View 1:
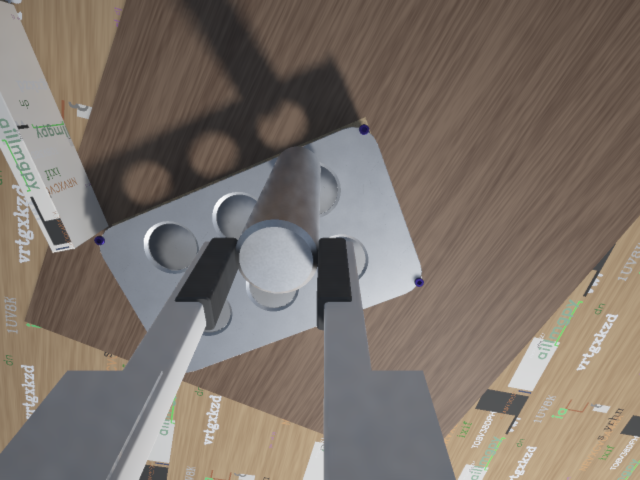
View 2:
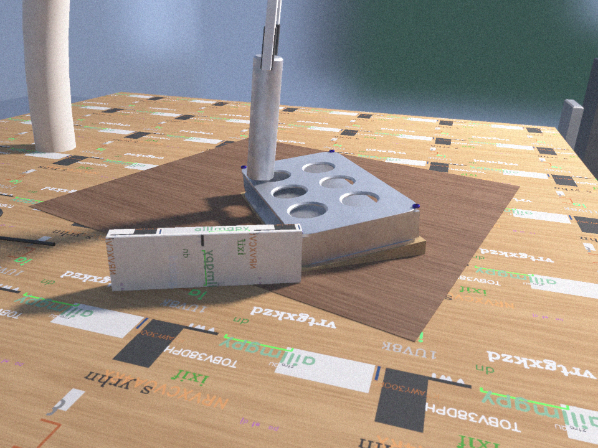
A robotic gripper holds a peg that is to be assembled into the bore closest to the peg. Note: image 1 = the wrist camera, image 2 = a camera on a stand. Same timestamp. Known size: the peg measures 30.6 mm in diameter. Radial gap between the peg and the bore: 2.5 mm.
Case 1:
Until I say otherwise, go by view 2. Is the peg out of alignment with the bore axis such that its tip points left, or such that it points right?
Left

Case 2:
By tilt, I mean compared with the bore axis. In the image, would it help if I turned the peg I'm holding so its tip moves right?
Yes

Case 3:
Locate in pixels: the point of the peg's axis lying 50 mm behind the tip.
[263, 134]

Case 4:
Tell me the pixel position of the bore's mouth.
[274, 175]

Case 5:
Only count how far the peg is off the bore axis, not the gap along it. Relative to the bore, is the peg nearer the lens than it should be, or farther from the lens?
Nearer

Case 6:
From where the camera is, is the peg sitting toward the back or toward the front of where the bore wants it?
front

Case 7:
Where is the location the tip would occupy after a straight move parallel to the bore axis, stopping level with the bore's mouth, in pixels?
[260, 179]

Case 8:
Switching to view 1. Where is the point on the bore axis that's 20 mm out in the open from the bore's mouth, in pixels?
[311, 194]

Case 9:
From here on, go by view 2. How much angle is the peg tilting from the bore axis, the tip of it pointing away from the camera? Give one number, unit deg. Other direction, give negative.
1

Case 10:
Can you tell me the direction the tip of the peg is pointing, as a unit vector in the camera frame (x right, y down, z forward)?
[-0.10, 0.90, 0.43]

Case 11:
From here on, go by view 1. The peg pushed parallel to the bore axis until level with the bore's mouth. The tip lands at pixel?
[298, 168]

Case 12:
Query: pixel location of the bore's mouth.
[312, 190]

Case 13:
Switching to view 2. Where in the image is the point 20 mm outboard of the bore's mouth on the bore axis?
[272, 159]

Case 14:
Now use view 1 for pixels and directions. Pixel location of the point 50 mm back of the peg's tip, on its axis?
[292, 191]

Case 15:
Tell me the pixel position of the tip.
[298, 168]

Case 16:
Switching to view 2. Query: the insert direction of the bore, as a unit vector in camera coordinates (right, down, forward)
[0.08, 0.90, 0.43]

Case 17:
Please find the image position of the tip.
[260, 177]

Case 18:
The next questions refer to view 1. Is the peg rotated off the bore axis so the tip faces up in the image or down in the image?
Up
